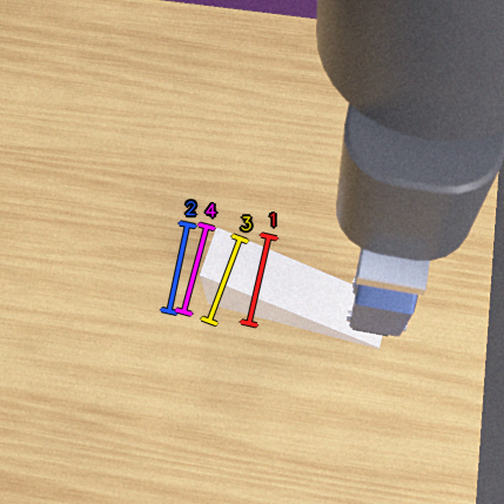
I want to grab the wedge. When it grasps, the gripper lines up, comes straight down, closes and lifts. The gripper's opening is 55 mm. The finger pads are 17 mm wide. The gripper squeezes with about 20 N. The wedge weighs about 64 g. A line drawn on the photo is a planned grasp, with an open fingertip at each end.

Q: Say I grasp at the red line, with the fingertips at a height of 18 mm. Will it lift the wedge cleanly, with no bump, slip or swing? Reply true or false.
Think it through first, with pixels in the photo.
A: Open fingertips: (248, 323) and (268, 236)
Way in: clear.
The fingers overlap it by 19 mm from their tips.
Width at the pads: 30 mm
Once gripped, the pads press on it head-on.
Weight: about 64 g
Center of mass: (274, 287), 10 mm horizontally from the middle of where it's gripped
The pads can hold that.
Answer: true
